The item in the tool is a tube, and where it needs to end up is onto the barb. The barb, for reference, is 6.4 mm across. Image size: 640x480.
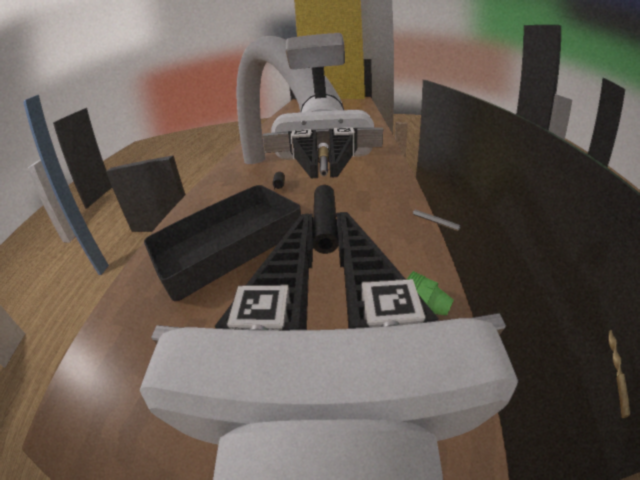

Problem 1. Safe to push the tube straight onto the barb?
Yes. It's lined up and straight, so slide it straight on.
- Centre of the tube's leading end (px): (324, 193)
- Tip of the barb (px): (323, 173)
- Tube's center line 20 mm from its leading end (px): (324, 211)
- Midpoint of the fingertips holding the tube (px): (325, 221)
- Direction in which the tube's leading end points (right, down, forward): [0.00, -0.62, 0.78]
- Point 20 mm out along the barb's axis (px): (324, 187)
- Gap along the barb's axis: 27.9 mm
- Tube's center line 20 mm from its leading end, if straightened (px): (324, 211)
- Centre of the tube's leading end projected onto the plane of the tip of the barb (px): (323, 173)
